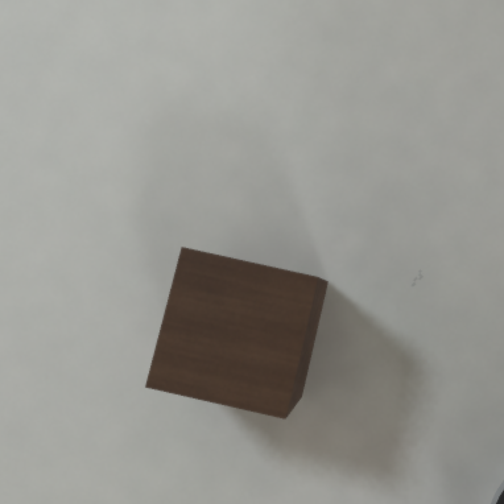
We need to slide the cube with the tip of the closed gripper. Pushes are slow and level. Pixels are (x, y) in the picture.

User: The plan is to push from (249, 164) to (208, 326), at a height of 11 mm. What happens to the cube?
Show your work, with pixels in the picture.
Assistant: In the picture, it goes mostly down.
The center of mass is at (247, 328). Projected to the push's height, it's at (251, 327).
The push's line passes left of the center of mass.
Pushing down, left of the center of mass, turns it counterclockwise.
Answer: It slides, and turns counterclockwise by about 30° (seen from above).
